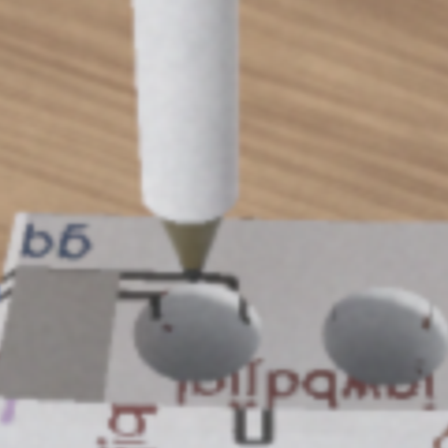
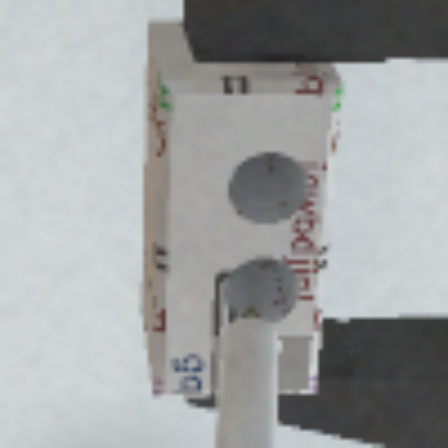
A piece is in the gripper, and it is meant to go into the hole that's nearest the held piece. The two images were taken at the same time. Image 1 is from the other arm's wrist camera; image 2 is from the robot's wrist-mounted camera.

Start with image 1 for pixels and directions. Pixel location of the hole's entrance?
[197, 332]
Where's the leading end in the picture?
[193, 281]
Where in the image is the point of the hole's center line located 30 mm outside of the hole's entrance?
[185, 76]
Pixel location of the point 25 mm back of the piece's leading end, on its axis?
[186, 36]
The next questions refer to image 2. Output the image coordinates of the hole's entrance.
[261, 291]
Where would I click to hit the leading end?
[252, 308]
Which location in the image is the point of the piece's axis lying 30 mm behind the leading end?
[247, 418]
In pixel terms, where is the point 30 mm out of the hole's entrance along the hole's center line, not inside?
[291, 397]
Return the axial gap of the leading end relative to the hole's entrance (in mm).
5 mm
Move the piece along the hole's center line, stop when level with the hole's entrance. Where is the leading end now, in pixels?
[248, 293]
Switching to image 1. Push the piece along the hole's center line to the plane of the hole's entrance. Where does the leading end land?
[195, 314]
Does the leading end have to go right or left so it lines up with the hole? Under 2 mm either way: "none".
none
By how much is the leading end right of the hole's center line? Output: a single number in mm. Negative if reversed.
0
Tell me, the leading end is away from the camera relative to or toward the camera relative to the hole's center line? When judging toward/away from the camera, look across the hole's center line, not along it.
away
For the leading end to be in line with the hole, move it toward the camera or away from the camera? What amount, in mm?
toward, 2 mm
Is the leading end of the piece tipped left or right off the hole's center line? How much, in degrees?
left, 1 deg
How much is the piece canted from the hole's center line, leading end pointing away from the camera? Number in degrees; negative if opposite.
-8
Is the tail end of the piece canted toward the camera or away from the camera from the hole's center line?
away
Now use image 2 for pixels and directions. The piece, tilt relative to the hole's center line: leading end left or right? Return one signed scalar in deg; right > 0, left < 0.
8
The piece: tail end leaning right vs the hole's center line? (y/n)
no
